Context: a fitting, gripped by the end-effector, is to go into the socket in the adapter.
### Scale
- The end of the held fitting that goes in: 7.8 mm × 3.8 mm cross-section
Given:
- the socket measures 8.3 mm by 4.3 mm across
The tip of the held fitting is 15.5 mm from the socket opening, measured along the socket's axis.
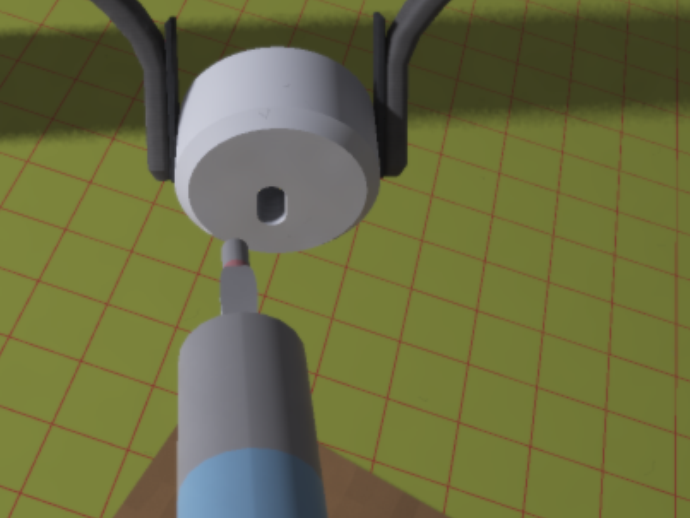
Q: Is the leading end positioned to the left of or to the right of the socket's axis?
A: Left
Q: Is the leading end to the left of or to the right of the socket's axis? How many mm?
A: 5 mm left
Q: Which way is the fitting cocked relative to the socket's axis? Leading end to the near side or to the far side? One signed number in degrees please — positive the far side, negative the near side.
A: 13.2
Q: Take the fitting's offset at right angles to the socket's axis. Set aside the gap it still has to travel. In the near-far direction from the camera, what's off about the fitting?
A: It's too near the camera.
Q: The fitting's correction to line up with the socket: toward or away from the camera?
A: Away
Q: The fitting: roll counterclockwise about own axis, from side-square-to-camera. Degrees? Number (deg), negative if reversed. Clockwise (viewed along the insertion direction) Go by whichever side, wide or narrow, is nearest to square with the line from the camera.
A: -1.6
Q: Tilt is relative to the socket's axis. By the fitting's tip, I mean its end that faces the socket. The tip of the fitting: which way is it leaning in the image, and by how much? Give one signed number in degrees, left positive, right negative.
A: 3.2°
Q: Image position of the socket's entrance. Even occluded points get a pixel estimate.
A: (271,206)
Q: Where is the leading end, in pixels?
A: (235,259)
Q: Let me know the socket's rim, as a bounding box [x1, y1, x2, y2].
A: [257, 187, 285, 223]
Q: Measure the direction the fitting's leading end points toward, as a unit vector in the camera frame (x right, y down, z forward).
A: [-0.04, -0.53, 0.85]
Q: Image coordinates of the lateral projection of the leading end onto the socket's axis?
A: (272,282)
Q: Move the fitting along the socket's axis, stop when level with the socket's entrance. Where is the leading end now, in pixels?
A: (237,182)
